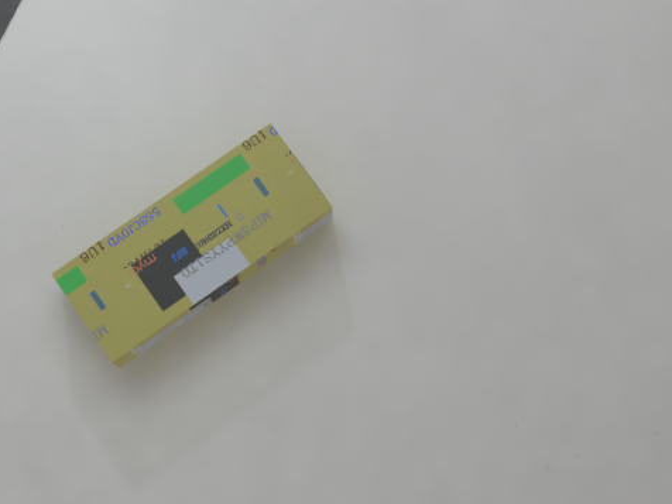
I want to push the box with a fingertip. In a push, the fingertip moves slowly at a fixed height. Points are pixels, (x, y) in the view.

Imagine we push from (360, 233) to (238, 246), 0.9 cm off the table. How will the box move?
It slides, and turns counterclockwise by about 20° (seen from above).
